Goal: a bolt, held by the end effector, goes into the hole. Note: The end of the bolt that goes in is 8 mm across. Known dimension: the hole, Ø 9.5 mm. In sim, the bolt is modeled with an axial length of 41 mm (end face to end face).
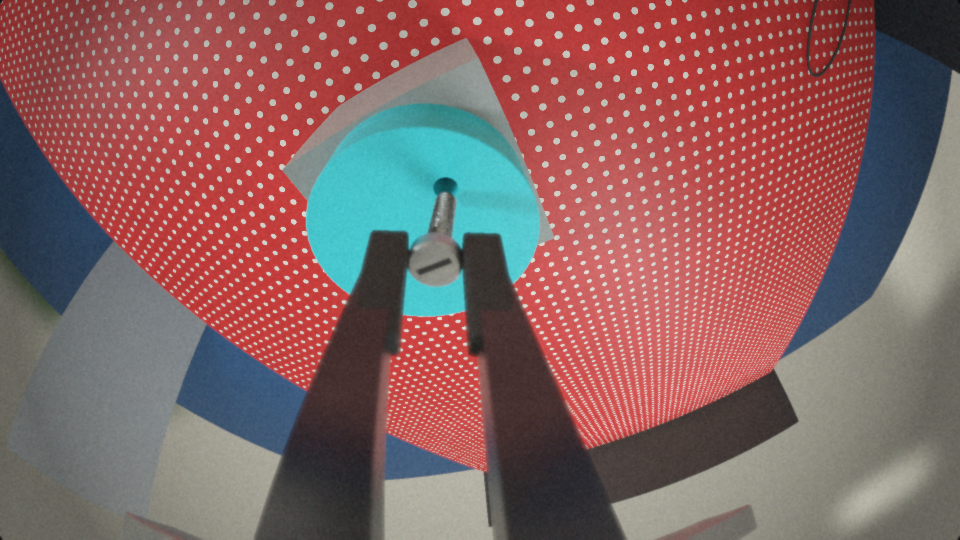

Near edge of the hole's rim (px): [445, 177]
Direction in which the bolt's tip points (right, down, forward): [0.00, -0.60, 0.80]
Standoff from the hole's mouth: 4.3 mm
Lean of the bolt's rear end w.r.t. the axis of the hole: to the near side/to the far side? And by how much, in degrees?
7° to the near side
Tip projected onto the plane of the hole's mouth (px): [446, 195]
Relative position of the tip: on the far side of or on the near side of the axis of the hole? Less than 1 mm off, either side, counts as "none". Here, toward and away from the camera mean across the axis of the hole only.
Far side
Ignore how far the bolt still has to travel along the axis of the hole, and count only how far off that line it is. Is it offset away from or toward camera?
Away
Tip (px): [446, 201]
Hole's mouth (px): [445, 188]
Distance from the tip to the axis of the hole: 3.2 mm
